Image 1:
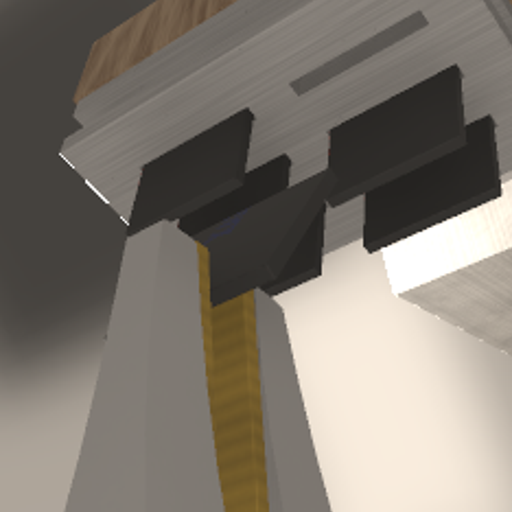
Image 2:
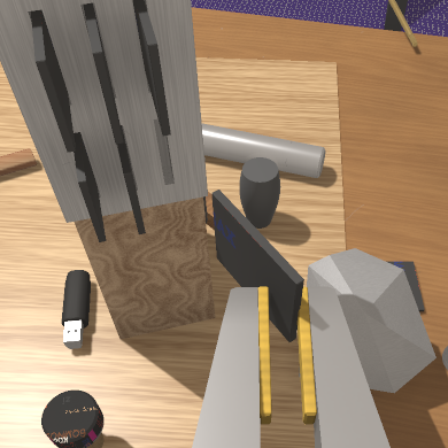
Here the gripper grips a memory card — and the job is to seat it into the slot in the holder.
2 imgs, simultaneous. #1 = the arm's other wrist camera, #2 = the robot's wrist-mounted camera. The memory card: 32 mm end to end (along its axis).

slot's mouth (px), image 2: (164, 153)
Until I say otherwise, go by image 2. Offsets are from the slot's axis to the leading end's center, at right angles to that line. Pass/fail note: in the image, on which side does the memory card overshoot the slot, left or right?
Right
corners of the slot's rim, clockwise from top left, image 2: (153, 119), (164, 117), (174, 183), (165, 185)
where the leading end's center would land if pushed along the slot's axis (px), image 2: (184, 121)
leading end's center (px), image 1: (261, 209)
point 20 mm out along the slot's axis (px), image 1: (354, 125)
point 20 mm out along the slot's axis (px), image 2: (177, 200)
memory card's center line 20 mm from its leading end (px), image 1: (217, 268)
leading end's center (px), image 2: (217, 225)
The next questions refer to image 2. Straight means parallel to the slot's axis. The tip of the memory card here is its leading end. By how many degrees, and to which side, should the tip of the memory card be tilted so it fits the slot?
20.1° to the right
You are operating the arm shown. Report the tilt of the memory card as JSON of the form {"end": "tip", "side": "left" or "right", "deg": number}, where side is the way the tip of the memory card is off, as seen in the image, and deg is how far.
{"end": "tip", "side": "left", "deg": 20.1}
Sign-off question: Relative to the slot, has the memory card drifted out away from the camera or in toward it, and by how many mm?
In toward the camera, 9.1 mm
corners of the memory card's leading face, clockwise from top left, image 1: (190, 236), (330, 166), (338, 179), (197, 248)
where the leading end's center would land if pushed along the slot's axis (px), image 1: (281, 52)
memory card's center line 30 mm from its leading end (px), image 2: (291, 308)
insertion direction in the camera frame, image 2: [-0.26, -0.81, 0.53]
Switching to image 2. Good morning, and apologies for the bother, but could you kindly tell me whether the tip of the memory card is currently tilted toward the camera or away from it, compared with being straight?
Toward
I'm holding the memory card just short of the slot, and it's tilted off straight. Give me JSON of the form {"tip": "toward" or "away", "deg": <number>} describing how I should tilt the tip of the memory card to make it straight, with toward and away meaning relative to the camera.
{"tip": "away", "deg": 2.6}
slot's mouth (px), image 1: (356, 54)
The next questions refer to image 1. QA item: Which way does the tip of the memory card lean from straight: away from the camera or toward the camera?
The tip leans 16.6° away from the camera.
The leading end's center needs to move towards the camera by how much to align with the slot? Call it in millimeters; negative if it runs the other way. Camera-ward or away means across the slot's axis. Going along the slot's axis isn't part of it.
0.3
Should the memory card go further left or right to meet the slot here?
right
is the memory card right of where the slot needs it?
no
